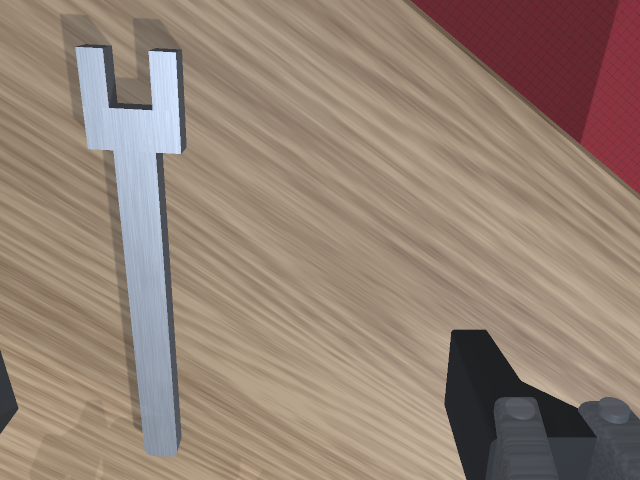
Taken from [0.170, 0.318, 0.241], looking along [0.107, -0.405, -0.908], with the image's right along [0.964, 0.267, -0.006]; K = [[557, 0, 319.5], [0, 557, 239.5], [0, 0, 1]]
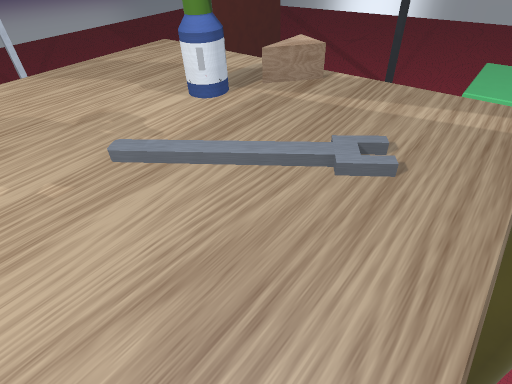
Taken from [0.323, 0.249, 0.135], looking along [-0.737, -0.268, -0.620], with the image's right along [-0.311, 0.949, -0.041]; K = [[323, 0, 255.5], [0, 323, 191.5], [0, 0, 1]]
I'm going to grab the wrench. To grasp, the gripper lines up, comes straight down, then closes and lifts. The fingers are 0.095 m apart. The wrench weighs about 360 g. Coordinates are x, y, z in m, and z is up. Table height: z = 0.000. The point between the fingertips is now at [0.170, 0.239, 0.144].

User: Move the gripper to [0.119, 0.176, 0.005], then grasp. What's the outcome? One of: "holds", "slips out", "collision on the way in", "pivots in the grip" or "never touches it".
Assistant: holds

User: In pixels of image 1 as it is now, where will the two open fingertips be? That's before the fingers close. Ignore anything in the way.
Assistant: [43, 268] and [240, 266]

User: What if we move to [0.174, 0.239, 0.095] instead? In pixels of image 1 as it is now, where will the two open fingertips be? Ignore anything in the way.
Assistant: [106, 271] and [427, 267]
